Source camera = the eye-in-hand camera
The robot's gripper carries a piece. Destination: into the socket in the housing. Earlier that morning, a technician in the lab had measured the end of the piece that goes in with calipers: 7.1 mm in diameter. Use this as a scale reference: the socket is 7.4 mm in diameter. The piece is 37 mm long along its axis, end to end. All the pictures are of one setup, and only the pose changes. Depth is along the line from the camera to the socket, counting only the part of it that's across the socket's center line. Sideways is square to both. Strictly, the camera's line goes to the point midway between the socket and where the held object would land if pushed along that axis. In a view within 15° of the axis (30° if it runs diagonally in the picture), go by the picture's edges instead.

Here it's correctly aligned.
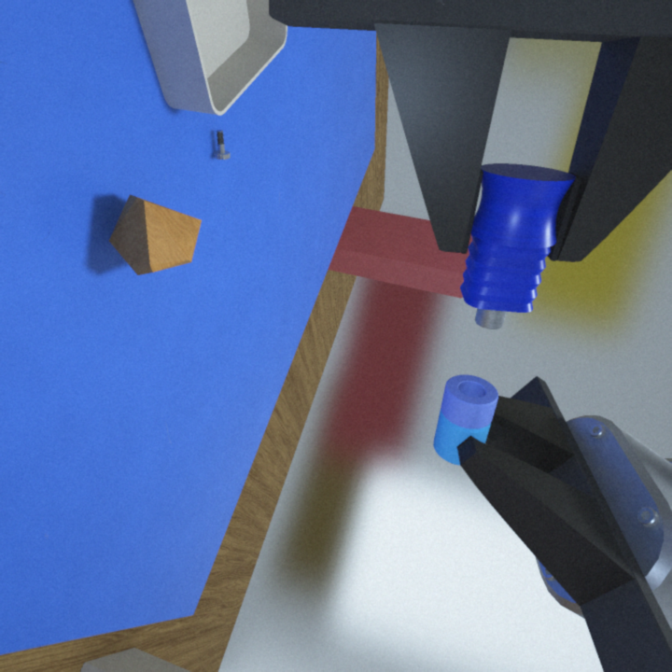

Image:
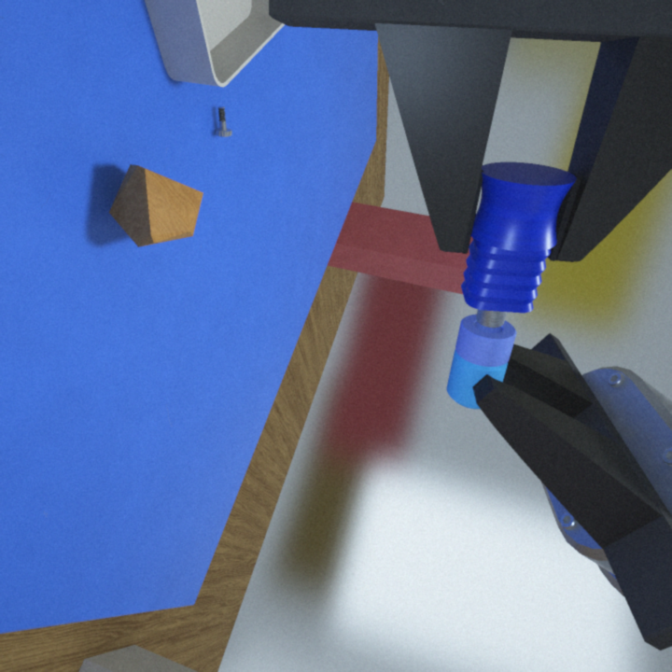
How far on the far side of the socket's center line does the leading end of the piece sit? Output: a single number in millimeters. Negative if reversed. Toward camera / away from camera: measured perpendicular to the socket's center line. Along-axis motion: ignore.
-3
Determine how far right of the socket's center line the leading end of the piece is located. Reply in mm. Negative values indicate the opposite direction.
0

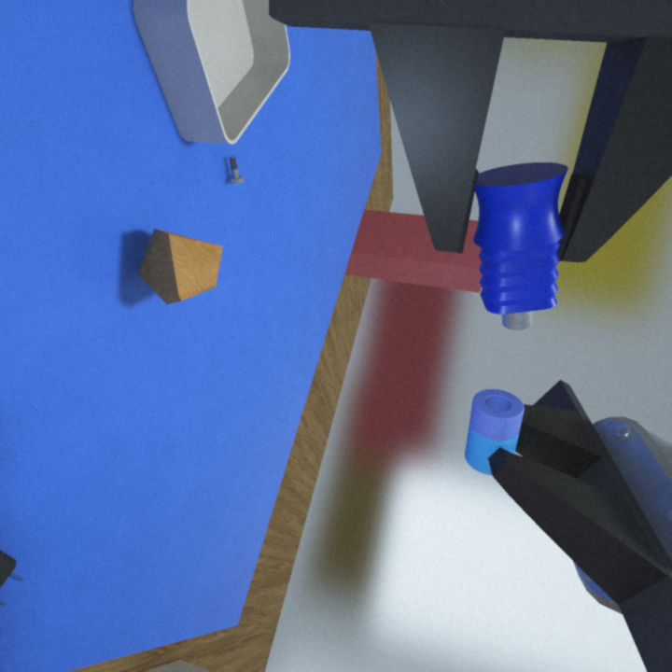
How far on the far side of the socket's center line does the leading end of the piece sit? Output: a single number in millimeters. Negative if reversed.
-5
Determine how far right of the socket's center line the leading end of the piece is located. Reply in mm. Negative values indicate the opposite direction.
1

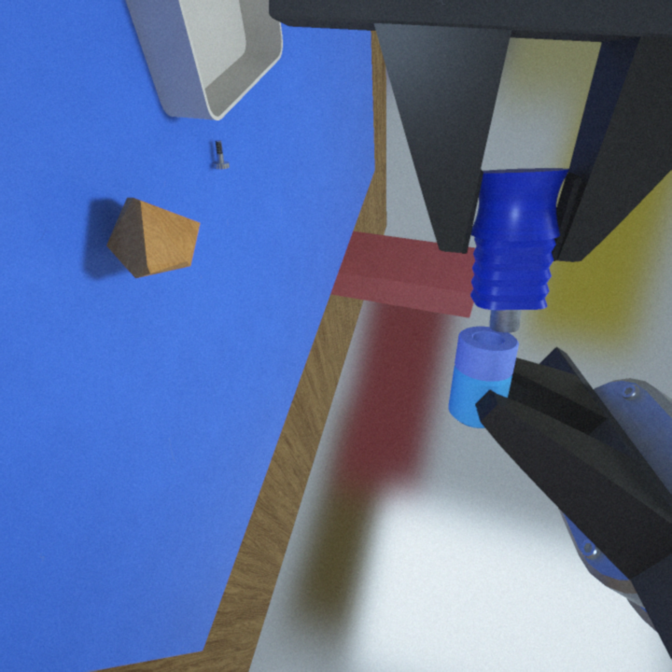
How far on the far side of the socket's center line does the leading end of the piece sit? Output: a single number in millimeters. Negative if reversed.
2
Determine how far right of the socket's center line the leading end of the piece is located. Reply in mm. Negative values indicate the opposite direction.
3

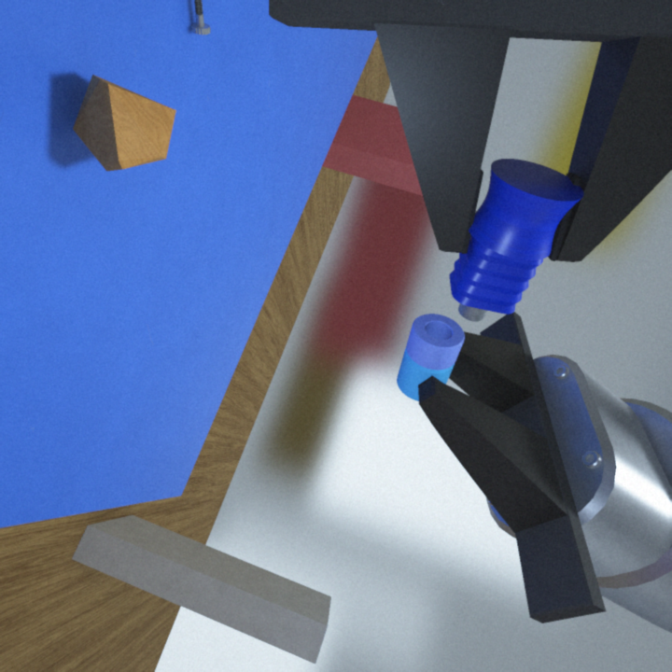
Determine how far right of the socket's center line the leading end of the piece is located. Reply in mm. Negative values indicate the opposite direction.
6

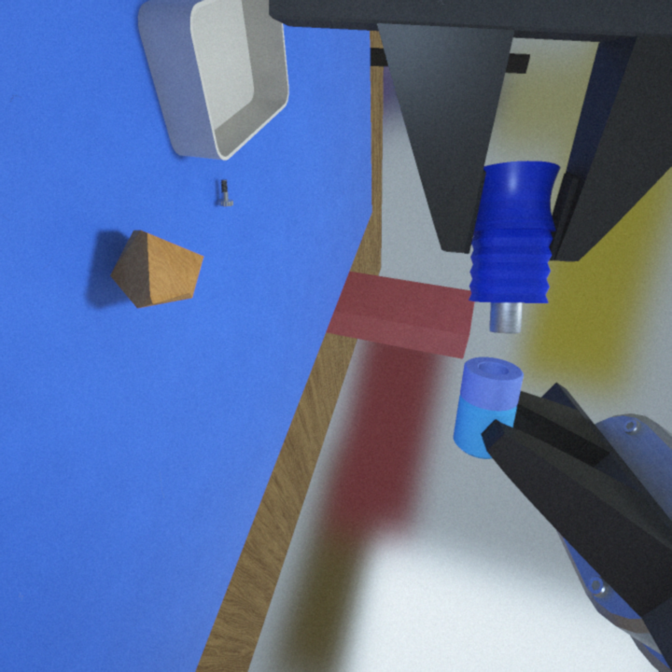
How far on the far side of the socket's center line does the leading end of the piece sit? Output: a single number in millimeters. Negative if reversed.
-3
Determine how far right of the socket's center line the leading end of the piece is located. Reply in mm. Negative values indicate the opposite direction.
1

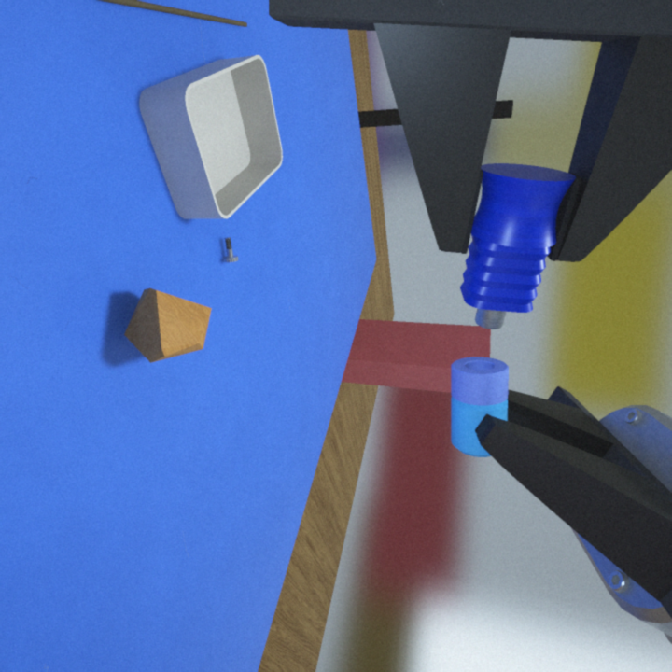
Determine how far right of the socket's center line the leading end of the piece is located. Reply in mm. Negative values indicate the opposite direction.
2
